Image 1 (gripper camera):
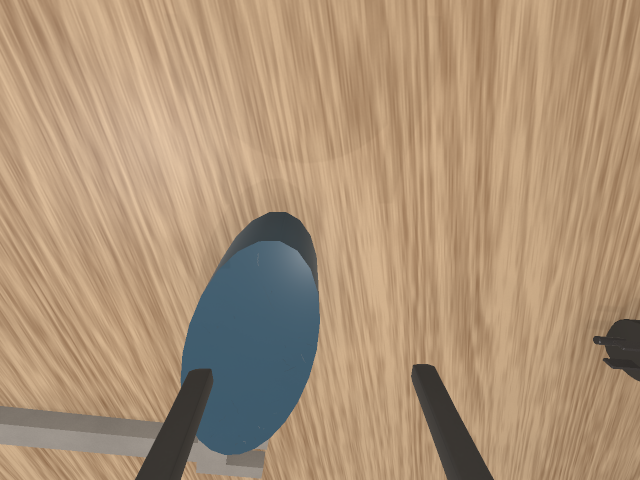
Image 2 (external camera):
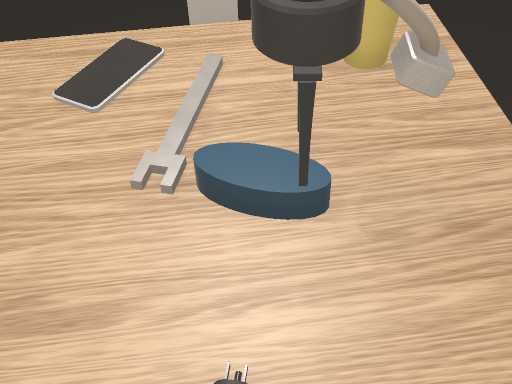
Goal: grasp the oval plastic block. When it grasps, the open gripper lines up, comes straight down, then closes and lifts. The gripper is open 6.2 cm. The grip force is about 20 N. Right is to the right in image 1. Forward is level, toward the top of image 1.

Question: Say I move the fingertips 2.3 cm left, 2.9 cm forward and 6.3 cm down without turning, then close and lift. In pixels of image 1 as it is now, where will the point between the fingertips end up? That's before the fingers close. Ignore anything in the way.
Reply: [260, 217]

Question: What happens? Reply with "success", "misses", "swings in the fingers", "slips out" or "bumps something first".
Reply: slips out

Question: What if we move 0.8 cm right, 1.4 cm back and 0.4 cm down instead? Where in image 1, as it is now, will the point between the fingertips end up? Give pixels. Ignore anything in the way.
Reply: [337, 392]

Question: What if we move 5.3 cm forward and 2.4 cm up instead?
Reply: [311, 251]

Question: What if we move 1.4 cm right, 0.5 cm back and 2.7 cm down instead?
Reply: [348, 328]

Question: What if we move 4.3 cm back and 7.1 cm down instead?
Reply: [312, 332]

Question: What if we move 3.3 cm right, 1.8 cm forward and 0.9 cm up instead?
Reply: [435, 345]

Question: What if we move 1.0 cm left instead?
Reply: [279, 373]

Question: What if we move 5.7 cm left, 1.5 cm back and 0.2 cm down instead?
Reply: [141, 404]

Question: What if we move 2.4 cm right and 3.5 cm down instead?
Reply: [369, 305]
